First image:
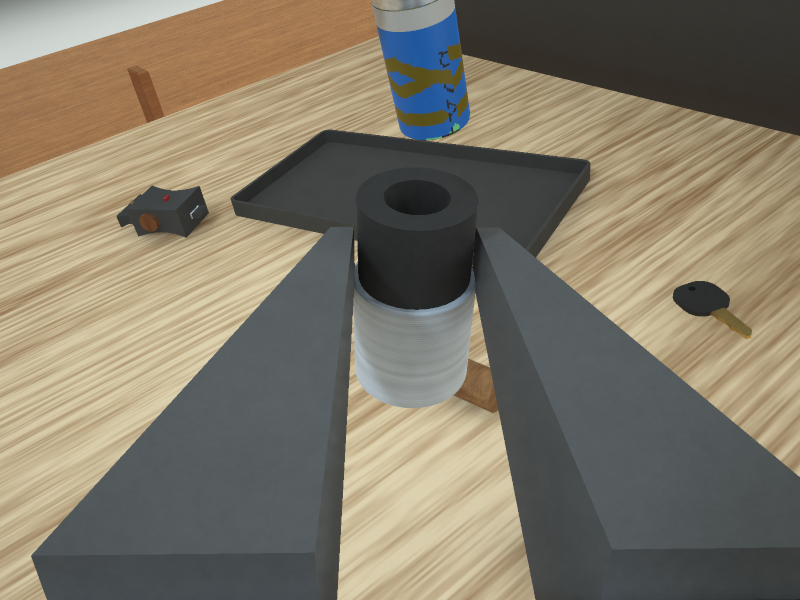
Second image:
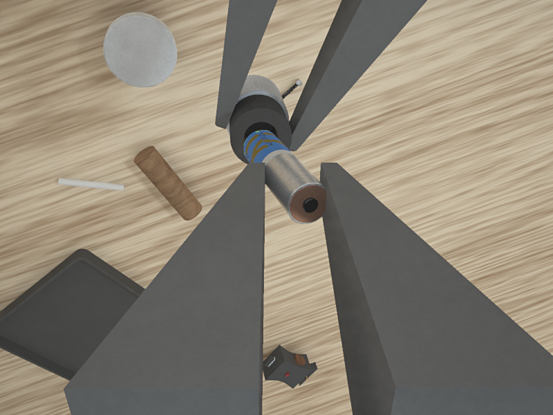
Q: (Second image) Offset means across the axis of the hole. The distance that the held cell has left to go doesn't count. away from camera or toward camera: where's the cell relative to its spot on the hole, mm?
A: toward camera, 3.9 mm
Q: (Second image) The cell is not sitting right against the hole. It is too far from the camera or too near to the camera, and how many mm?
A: Too near to the camera, by 3.9 mm.
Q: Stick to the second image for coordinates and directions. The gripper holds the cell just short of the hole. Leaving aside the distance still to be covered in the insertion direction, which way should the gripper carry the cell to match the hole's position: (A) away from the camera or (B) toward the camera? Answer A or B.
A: A
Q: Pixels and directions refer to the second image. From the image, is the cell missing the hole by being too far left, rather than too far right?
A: Yes
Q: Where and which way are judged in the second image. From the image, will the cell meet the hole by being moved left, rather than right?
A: No
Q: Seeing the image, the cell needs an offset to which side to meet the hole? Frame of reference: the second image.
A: The right
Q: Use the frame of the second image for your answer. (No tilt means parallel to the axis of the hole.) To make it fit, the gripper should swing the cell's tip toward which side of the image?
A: Right
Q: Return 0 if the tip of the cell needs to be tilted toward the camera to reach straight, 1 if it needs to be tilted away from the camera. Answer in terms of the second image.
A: 1
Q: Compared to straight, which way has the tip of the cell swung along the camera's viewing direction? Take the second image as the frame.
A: Toward the camera
